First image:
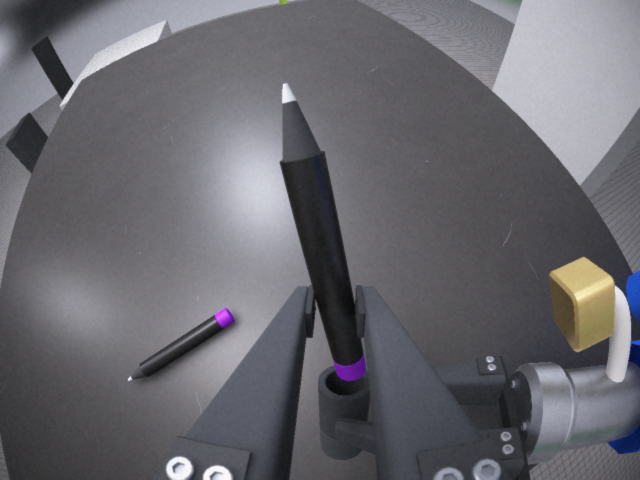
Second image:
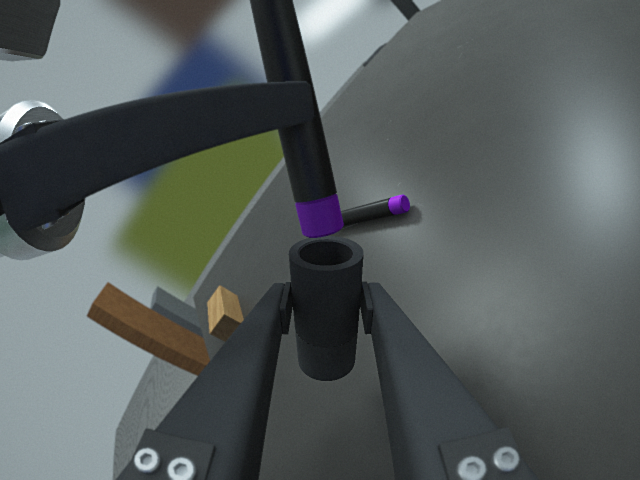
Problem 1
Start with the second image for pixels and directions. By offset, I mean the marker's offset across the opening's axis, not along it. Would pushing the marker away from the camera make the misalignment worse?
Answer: No
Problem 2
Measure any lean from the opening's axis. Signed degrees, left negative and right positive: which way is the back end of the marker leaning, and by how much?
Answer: -12°
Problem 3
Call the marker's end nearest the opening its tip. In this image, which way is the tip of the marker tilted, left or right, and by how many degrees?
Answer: Right, 12 degrees
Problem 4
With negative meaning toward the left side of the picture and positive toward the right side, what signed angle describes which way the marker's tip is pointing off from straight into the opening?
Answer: +12°
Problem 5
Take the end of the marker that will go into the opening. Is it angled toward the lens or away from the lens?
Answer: Toward the lens
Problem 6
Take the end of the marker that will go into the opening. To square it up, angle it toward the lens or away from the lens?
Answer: Away from the lens
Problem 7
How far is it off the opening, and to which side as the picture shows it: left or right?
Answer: 0.9 mm to the left
